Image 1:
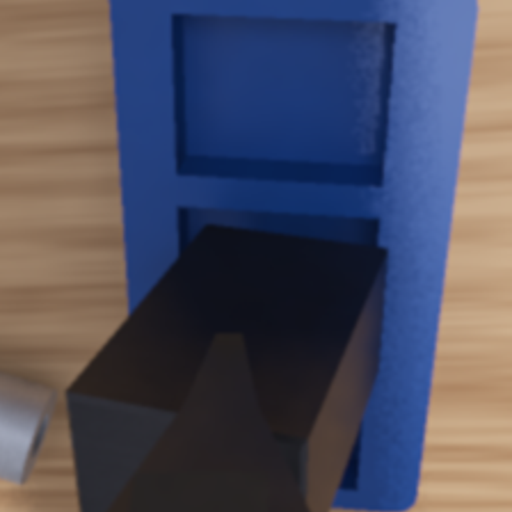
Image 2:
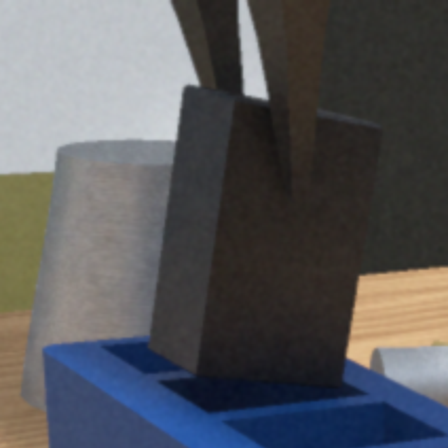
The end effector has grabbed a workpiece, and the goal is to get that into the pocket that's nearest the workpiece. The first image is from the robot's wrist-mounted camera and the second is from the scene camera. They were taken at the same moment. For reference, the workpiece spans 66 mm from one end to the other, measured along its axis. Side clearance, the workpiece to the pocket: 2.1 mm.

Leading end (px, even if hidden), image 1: (294, 295)
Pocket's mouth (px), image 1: (275, 281)
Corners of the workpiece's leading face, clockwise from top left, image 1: (211, 225), (385, 249), (376, 363), (214, 335)
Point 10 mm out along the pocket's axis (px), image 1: (270, 304)
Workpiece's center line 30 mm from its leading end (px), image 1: (252, 369)
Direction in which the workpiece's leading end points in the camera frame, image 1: [0.30, -0.46, 0.84]
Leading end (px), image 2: (244, 370)
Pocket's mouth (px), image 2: (263, 387)
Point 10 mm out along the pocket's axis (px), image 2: (262, 349)
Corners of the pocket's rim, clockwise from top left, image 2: (155, 380), (312, 364), (370, 394), (208, 413)
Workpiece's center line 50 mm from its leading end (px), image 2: (274, 170)
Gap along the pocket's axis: 4.9 mm
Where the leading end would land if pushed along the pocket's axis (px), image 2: (245, 389)
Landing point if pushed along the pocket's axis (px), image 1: (296, 284)
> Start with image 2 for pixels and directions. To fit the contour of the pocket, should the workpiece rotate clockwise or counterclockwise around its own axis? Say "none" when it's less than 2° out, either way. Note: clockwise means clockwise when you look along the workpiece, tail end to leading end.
none
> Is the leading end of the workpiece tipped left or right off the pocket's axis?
Left
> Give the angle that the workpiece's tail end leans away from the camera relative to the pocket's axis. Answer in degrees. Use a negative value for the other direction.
4
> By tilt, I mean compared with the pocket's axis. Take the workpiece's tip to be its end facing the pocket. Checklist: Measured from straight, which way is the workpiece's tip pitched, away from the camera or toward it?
The tip is pitched 4° toward the camera.
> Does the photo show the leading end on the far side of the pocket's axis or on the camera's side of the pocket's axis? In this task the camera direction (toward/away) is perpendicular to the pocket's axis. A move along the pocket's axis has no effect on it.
Camera's side
